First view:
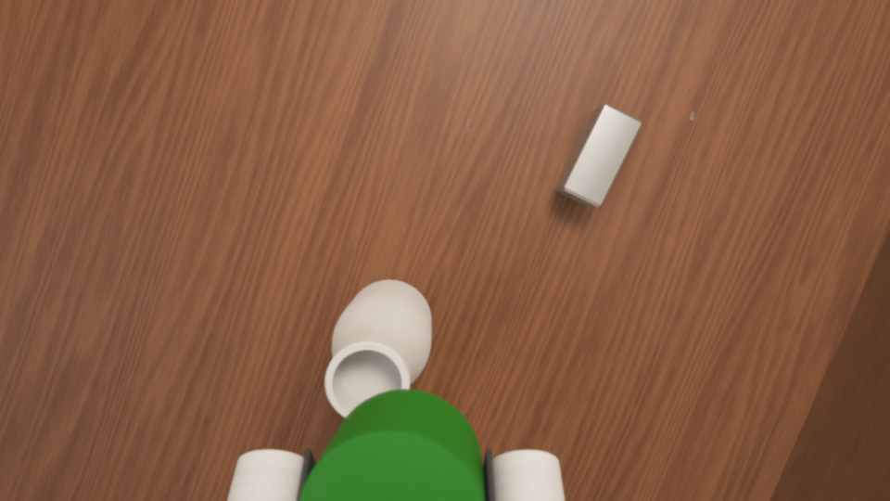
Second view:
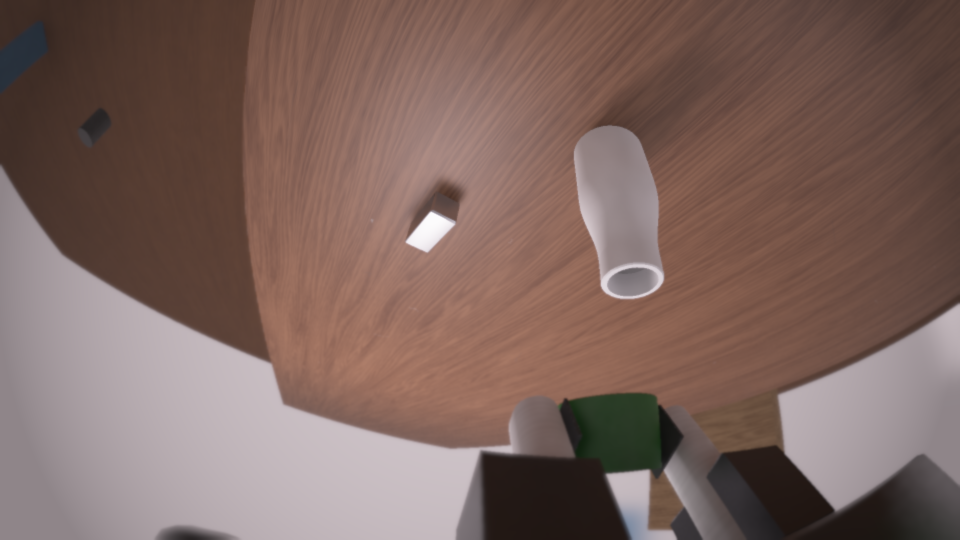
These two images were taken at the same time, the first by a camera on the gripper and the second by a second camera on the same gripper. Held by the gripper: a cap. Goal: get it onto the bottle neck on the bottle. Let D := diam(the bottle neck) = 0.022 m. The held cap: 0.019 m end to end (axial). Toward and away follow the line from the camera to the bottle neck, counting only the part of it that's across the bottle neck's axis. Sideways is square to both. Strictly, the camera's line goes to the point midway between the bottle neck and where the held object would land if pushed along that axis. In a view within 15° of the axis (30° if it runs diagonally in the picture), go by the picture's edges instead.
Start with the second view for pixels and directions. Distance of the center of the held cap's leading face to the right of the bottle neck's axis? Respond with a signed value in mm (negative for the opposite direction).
-10.5
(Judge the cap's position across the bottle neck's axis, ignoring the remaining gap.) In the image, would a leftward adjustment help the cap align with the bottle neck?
No
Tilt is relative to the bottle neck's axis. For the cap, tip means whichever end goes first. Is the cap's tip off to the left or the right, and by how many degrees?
The left, 2°
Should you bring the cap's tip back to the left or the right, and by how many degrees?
The right, 2°
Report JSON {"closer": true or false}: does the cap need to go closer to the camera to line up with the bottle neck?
{"closer": false}
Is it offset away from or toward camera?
Toward
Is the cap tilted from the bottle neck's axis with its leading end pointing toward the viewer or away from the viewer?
Toward
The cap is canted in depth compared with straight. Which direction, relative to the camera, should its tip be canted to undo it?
Away from the camera
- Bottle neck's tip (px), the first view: (367, 383)
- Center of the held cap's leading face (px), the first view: (406, 463)
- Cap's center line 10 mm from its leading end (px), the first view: (399, 491)
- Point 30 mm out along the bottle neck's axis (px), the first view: (348, 435)
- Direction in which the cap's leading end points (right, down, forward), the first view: [0.03, -0.05, 1.00]
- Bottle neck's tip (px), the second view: (632, 282)
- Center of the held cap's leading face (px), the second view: (607, 403)
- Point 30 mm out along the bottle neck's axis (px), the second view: (642, 368)
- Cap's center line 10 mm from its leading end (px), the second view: (608, 439)
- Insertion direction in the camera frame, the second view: [0.12, -0.82, 0.56]
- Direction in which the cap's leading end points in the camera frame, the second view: [0.06, -0.85, 0.52]
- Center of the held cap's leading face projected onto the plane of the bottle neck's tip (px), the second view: (600, 276)
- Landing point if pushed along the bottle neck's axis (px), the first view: (414, 383)
